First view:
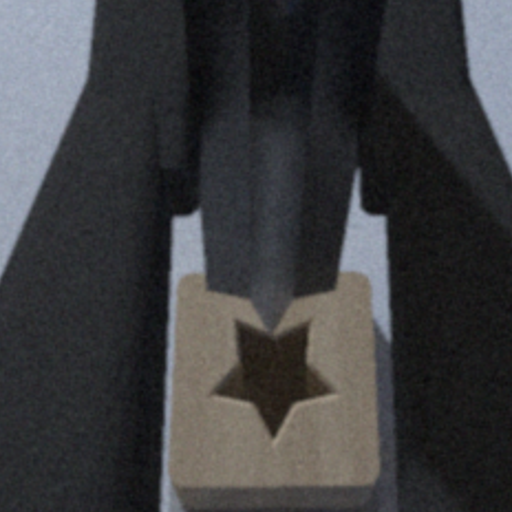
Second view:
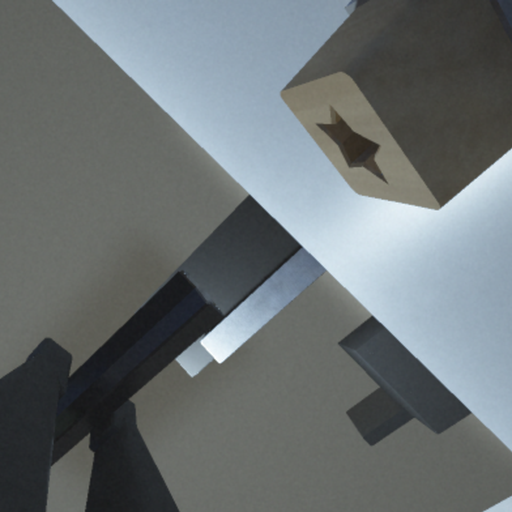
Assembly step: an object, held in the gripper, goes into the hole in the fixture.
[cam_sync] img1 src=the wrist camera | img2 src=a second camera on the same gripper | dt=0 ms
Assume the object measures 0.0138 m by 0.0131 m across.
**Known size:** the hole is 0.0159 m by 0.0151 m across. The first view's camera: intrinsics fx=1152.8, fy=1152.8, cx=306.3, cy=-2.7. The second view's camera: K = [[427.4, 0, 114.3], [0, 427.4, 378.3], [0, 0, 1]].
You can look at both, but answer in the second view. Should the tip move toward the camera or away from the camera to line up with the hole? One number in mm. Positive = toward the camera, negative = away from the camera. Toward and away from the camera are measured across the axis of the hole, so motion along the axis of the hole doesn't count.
+1.6
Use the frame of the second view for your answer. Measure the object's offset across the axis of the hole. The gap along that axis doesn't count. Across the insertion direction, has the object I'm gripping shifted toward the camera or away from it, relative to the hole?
It has shifted away from the camera.
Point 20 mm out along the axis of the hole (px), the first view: (273, 328)
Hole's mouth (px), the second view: (351, 145)
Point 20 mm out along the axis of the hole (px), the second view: (260, 234)
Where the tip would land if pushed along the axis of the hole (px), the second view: (347, 146)
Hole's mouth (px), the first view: (274, 374)
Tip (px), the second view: (201, 289)
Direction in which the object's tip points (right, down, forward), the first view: [-0.04, 0.57, 0.82]
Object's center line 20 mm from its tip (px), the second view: (133, 352)
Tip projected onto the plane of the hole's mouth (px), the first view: (272, 361)
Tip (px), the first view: (271, 272)
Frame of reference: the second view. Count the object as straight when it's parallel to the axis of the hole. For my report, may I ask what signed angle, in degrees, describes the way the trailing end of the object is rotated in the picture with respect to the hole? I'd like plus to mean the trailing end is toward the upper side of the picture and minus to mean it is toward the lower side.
+2°
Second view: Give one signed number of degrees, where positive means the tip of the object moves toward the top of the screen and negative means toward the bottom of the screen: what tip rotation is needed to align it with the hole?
2
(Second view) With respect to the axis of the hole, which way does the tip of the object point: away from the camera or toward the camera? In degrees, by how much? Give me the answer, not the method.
1 degree toward
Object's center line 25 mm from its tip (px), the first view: (275, 169)
